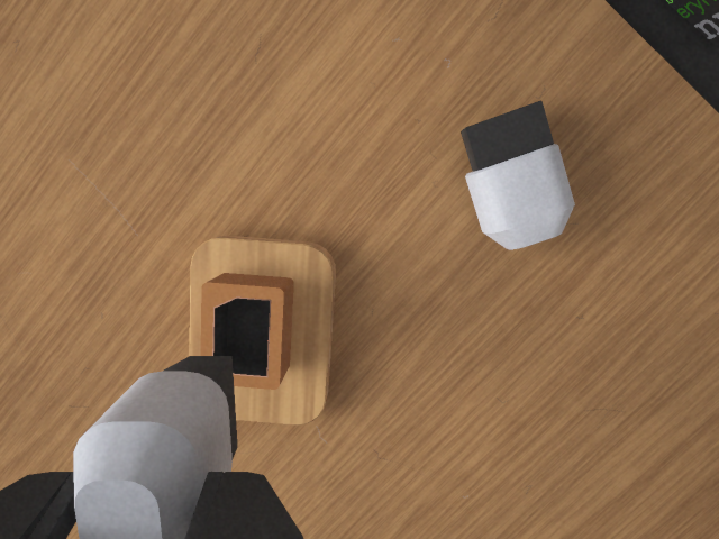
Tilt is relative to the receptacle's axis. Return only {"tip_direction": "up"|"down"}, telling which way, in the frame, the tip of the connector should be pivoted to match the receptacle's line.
{"tip_direction": "down"}
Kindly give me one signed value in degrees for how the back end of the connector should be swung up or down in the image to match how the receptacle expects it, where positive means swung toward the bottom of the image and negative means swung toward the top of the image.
-4°
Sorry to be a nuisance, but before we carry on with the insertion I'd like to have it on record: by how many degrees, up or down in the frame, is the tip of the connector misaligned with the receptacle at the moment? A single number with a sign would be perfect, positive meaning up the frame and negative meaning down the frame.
+4°
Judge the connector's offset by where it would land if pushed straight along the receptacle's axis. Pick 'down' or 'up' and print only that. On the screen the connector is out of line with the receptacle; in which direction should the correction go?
up
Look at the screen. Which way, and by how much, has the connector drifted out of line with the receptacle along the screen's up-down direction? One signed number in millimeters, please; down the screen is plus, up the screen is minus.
+3.6 mm
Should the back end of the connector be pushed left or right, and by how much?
Left, 2°
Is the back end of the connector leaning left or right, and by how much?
Right, 2°
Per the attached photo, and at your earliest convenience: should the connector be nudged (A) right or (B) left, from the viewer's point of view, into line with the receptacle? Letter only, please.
B
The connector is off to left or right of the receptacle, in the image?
Right
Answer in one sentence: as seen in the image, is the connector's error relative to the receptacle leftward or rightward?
Its error is rightward.
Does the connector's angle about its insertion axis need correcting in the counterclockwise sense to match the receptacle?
No.
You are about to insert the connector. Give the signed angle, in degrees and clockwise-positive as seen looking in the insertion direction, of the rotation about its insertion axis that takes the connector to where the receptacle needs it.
+4°
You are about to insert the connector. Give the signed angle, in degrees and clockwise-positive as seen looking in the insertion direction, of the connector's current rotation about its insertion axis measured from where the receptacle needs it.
-4°
